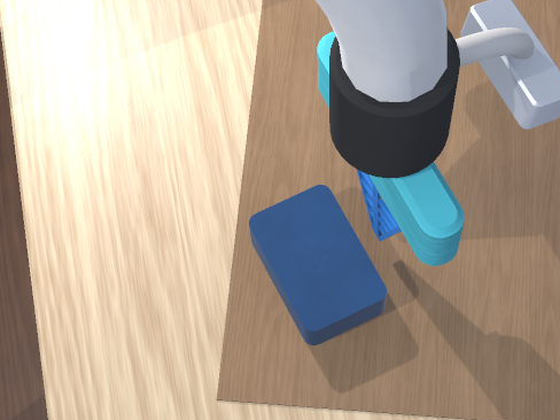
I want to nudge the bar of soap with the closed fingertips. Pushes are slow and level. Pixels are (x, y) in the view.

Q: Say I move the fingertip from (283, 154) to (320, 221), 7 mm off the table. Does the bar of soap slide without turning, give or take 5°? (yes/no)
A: no
